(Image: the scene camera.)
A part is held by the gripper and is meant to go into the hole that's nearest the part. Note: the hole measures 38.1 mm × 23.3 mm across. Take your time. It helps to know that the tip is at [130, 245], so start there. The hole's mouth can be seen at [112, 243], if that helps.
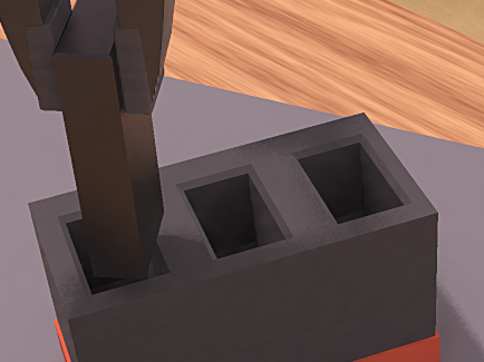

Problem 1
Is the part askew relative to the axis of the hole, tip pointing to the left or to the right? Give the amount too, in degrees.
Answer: left, 1 degree

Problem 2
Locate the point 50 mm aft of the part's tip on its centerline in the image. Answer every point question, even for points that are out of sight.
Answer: [109, 117]

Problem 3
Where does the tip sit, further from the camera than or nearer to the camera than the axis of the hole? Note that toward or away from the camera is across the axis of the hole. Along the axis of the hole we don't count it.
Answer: nearer

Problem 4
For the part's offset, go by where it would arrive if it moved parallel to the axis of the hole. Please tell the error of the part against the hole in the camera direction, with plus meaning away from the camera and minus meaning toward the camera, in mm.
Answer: -12 mm

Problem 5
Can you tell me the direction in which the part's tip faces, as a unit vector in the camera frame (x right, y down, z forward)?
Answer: [0.06, 0.73, 0.68]

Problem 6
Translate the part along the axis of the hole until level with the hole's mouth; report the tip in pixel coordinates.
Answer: [133, 264]

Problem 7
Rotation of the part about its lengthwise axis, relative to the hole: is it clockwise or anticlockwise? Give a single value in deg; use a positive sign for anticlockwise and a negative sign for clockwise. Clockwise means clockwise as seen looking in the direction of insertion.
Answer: -27

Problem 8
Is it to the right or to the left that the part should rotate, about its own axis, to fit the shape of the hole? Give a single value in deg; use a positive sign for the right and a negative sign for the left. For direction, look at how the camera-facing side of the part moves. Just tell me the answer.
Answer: 27

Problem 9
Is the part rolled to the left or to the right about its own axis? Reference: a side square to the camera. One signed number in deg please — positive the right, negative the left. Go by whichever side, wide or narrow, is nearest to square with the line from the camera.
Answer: -18

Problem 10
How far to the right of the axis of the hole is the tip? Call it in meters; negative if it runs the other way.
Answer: 0.005

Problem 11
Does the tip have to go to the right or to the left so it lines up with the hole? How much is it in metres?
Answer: left, 0.005 m

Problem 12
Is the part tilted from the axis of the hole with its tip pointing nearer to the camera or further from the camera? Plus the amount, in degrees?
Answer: further, 2 degrees
